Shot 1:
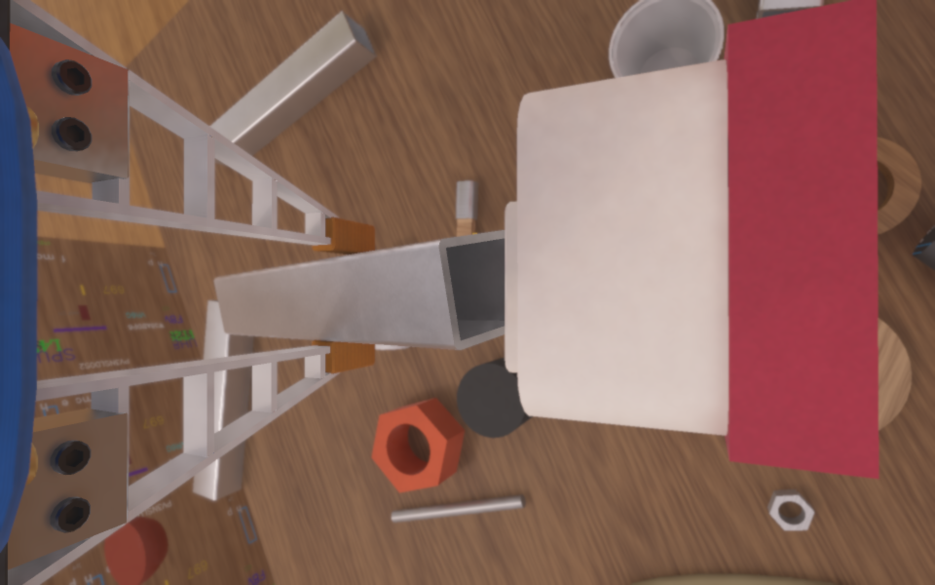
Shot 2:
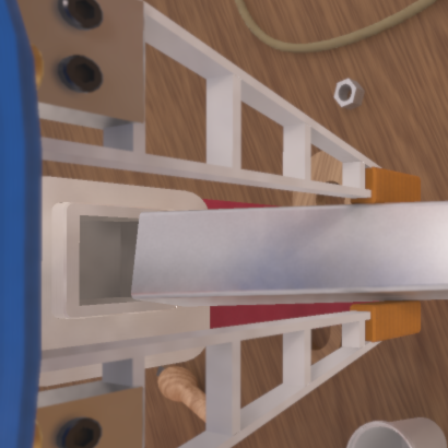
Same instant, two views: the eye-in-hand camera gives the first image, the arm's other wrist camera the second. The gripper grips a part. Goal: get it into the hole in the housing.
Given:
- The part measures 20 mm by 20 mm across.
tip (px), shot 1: [485, 286]
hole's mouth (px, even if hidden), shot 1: [530, 287]
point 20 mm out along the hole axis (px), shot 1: [429, 288]
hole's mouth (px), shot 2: [127, 260]
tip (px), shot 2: [165, 261]
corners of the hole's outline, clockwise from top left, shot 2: [79, 215], [168, 219], [168, 299], [79, 305]
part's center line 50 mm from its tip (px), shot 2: [371, 254]
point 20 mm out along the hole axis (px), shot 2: [181, 260]
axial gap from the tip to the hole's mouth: 10 mm
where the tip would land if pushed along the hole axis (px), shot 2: [139, 261]
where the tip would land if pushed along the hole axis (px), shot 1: [535, 286]
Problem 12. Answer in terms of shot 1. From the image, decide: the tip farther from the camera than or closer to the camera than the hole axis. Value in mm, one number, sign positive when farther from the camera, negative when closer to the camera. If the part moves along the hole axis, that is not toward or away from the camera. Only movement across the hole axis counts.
3
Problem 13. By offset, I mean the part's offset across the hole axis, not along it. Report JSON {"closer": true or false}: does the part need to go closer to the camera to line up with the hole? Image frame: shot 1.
{"closer": true}
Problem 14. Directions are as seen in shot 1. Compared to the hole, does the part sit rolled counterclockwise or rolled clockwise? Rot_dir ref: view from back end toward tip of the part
clockwise
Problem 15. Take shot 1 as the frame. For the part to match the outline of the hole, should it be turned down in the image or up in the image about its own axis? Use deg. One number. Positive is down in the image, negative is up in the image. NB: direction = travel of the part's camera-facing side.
-10
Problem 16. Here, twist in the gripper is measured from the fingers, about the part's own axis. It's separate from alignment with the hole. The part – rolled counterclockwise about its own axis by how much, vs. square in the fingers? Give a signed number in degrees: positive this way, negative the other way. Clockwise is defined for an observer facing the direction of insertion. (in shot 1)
-10
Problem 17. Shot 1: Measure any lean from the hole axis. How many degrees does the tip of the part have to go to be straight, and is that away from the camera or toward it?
22°, away from the camera
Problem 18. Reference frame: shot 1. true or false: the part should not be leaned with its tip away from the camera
false
